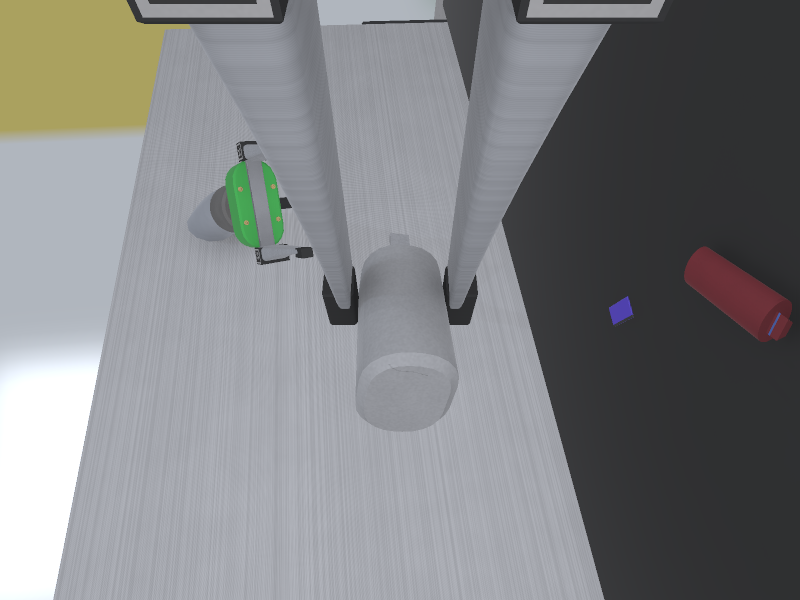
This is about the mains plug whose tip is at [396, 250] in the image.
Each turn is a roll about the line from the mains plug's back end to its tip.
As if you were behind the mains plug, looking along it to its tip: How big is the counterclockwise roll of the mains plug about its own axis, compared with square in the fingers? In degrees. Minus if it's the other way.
-9.2

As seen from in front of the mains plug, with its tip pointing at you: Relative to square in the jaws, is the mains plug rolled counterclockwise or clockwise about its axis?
counterclockwise

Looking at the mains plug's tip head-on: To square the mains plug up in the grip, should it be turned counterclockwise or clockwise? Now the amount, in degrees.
9.2° clockwise
